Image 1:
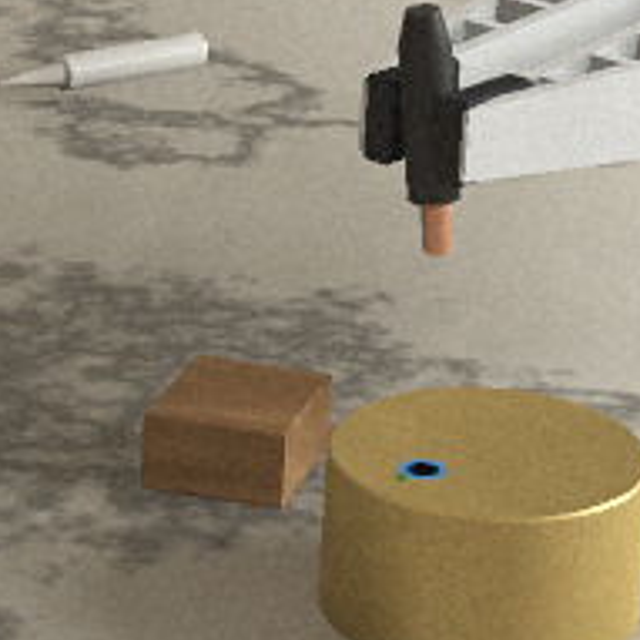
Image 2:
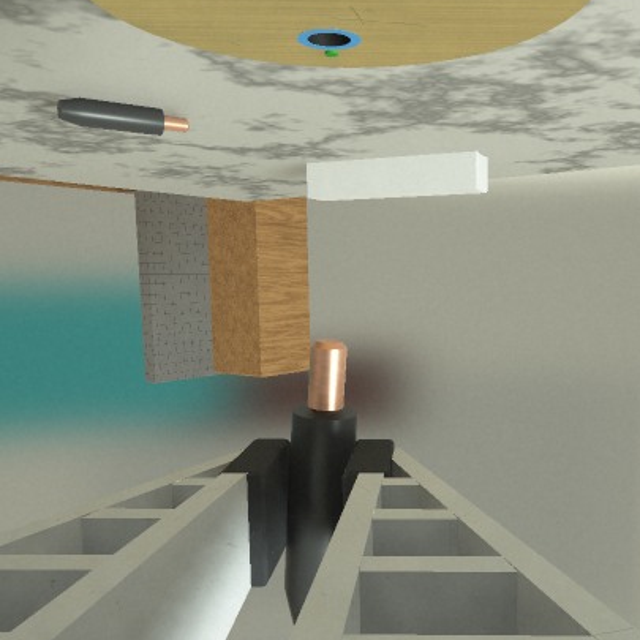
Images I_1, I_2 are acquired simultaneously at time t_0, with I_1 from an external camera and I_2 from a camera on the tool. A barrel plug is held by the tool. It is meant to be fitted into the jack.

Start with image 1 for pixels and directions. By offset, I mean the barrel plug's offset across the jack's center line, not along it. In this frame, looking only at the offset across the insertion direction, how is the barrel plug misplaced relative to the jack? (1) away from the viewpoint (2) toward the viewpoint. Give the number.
1
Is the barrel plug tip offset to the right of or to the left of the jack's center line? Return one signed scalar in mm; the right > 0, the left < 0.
0
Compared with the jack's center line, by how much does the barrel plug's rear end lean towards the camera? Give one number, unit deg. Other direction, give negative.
1
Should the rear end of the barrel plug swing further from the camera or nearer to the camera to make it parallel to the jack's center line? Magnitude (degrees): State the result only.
1° further
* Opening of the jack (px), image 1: (422, 469)
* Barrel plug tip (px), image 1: (437, 252)
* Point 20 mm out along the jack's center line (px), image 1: (429, 371)
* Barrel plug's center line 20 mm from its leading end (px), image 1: (431, 151)
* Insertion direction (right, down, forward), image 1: [-0.07, 0.97, 0.24]
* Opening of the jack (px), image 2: (329, 39)
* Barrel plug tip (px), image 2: (329, 340)
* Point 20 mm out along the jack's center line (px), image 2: (331, 183)
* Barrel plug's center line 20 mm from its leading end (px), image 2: (322, 466)
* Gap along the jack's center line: 43 mm
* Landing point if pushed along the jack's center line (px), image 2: (322, 37)
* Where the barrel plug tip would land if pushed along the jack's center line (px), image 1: (423, 466)
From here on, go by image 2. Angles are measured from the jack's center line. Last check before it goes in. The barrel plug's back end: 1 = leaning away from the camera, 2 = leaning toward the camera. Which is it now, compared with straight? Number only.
1
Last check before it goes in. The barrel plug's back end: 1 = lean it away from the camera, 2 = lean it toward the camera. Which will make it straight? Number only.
2
